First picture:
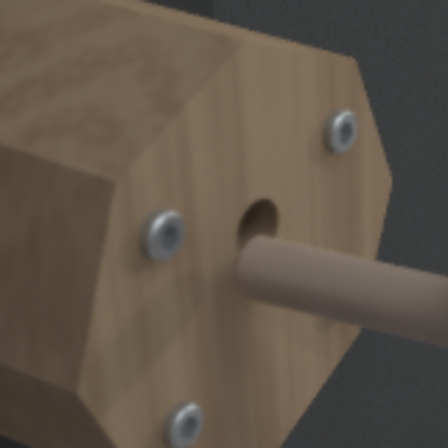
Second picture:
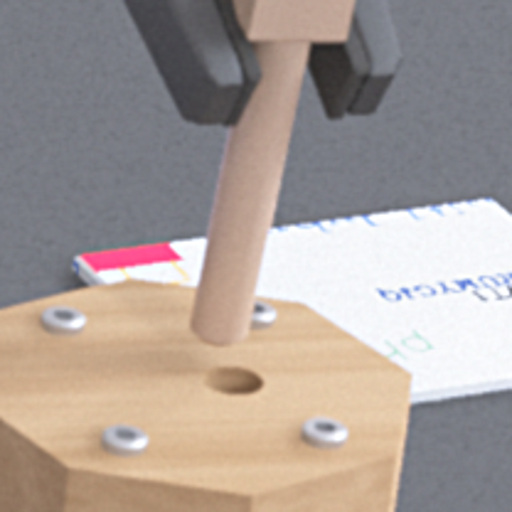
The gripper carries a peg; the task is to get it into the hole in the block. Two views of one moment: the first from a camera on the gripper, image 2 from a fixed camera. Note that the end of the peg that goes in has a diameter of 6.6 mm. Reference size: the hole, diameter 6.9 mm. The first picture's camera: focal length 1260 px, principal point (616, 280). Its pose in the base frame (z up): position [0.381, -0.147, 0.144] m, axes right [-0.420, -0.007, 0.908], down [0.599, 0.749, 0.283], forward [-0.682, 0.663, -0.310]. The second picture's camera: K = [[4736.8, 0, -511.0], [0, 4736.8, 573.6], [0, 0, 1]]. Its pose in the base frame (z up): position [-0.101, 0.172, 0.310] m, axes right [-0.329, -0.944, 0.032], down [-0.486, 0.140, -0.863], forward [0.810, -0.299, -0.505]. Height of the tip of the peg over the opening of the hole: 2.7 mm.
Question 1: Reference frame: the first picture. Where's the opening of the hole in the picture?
(257, 230)

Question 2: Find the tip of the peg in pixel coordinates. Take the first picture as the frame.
(245, 265)

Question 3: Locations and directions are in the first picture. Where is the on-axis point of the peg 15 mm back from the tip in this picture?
(379, 296)

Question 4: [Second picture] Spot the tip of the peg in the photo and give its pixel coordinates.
(216, 336)

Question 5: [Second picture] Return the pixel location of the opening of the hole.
(232, 380)

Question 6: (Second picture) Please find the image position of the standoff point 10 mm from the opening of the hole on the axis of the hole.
(243, 299)

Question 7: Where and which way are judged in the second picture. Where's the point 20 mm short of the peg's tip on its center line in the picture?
(249, 180)

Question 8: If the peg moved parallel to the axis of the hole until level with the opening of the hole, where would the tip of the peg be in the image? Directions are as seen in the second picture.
(213, 358)

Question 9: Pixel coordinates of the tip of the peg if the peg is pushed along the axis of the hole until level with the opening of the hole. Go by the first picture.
(224, 257)

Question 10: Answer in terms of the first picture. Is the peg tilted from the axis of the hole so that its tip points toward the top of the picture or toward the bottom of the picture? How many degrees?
down, 5.1°

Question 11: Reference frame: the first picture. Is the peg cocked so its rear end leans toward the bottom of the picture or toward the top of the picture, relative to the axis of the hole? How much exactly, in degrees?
up, 5.1°

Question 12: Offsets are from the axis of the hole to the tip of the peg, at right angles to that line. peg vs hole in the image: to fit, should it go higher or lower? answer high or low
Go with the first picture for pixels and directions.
high

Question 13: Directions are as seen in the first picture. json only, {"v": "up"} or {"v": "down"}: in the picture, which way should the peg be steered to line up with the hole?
{"v": "up"}

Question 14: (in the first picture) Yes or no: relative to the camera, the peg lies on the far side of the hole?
No

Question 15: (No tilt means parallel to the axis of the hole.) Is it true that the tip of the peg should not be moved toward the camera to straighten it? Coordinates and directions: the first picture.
Yes

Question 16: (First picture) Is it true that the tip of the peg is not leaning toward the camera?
No

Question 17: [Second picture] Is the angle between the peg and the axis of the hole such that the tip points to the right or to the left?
left

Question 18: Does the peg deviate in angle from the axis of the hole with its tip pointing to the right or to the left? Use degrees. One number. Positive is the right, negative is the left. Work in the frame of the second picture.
-4.1
